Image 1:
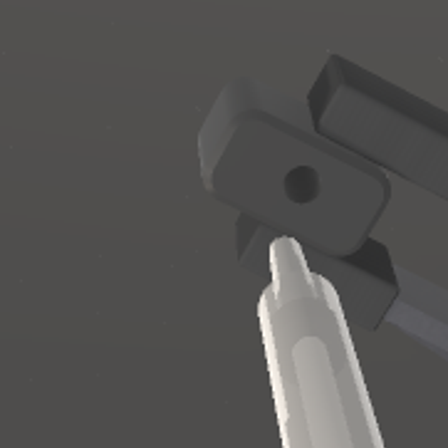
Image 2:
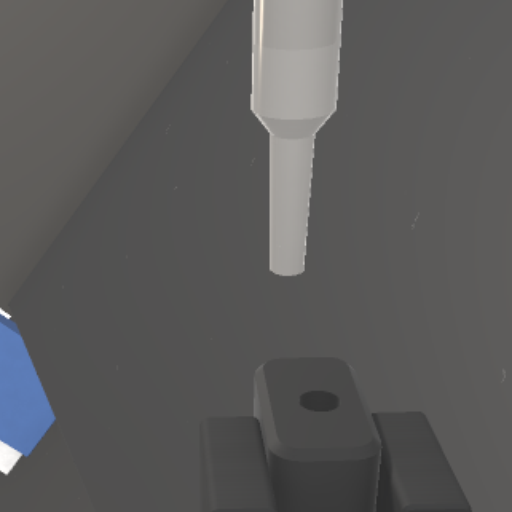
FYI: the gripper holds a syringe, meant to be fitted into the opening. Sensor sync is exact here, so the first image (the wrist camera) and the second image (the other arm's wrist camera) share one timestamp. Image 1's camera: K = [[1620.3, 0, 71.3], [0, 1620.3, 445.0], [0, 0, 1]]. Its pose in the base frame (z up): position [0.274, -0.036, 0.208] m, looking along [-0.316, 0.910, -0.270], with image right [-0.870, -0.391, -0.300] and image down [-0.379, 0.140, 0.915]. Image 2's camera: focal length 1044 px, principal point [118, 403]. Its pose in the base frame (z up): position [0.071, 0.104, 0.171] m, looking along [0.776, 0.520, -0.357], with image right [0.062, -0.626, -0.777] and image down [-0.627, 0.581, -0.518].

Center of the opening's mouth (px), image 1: [302, 184]
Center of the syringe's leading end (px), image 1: [285, 251]
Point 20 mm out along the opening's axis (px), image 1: [316, 230]
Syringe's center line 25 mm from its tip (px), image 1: [302, 321]
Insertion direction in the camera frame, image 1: [0.03, -0.45, 0.89]
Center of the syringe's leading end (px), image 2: [287, 269]
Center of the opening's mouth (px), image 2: [319, 401]
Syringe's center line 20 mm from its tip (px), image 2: [293, 114]
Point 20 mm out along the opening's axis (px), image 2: [327, 265]
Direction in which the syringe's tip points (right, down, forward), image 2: [0.05, 0.86, 0.51]
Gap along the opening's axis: 18.9 mm
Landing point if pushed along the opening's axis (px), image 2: [282, 394]
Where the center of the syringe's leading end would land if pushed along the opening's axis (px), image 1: [274, 207]

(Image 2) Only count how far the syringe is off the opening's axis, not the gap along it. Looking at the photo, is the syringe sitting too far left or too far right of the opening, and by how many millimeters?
Too far left, 5.1 mm

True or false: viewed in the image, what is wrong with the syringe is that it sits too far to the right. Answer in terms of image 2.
False

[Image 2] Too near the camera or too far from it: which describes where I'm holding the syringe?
Too far from it.

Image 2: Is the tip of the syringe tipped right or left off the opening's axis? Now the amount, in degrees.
0°
